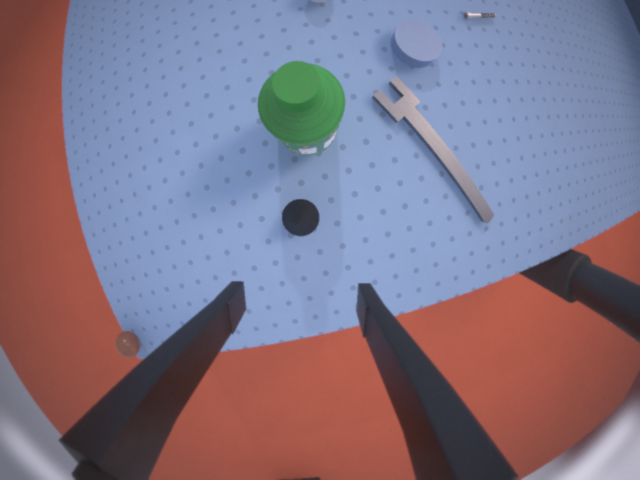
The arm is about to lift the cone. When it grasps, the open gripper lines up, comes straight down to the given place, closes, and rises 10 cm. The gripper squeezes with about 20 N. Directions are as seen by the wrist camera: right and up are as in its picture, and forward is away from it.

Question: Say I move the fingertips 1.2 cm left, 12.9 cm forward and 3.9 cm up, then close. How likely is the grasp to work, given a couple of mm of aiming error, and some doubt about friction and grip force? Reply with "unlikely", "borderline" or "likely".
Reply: borderline

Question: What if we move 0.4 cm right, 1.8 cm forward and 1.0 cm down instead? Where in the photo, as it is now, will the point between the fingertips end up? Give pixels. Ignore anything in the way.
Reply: (309, 306)

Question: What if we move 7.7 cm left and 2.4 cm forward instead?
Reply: (193, 285)

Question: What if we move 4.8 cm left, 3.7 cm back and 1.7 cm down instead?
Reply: (193, 344)

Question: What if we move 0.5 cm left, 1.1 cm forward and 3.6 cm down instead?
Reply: (293, 349)

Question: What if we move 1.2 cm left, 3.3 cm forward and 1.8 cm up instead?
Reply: (286, 260)

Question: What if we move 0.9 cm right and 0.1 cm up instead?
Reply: (317, 296)

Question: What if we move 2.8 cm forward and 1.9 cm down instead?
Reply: (303, 315)
